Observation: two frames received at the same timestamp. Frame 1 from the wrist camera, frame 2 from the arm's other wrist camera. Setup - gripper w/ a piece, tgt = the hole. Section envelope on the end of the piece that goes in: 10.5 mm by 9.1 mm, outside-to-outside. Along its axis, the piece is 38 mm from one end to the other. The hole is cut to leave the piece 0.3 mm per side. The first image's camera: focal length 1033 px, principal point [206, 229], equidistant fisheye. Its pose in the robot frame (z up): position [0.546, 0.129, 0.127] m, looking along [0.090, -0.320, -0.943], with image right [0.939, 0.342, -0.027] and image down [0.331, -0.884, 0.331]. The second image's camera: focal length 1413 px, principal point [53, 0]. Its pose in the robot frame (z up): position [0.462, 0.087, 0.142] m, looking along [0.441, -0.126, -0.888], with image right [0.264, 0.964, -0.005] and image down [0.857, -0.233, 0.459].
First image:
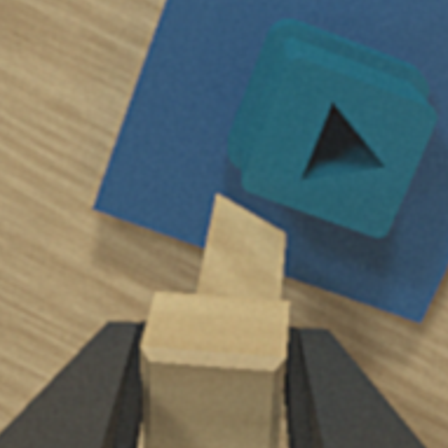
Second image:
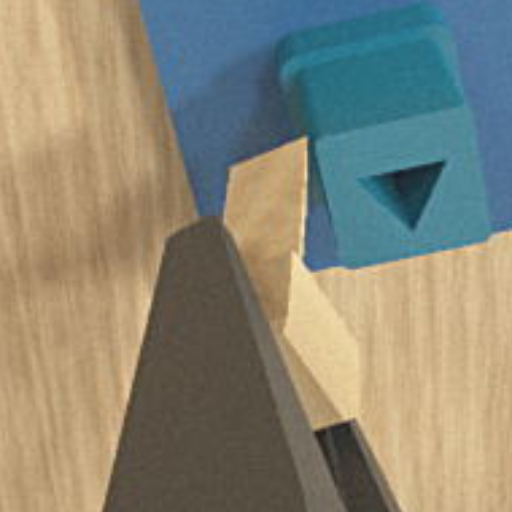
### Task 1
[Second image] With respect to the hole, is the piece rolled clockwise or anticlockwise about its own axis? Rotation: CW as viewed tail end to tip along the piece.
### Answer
anticlockwise

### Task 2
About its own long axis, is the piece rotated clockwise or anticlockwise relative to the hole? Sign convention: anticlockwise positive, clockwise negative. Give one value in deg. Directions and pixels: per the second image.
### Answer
18.3

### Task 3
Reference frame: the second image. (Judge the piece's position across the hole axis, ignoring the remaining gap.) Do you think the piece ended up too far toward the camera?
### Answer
Yes

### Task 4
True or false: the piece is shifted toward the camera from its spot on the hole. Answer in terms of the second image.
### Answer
True

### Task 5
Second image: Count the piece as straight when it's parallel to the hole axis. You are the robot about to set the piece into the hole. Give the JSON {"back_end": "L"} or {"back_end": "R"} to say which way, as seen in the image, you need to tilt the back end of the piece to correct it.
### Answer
{"back_end": "R"}
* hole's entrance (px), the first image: [339, 150]
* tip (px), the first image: [239, 230]
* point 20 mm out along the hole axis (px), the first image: [356, 196]
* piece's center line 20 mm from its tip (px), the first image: [225, 316]
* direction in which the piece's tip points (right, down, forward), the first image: [0.10, -0.49, 0.86]
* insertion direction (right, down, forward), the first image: [0.03, -0.33, 0.94]
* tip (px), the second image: [281, 170]
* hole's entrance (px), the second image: [405, 190]
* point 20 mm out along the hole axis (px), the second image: [444, 295]
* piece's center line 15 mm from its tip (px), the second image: [273, 249]
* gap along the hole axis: 2.4 mm
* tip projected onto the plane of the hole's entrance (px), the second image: [278, 159]
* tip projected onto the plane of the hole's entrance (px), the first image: [239, 224]

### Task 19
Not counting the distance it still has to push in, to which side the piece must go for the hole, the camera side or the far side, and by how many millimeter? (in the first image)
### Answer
To the camera side, 7.8 mm.
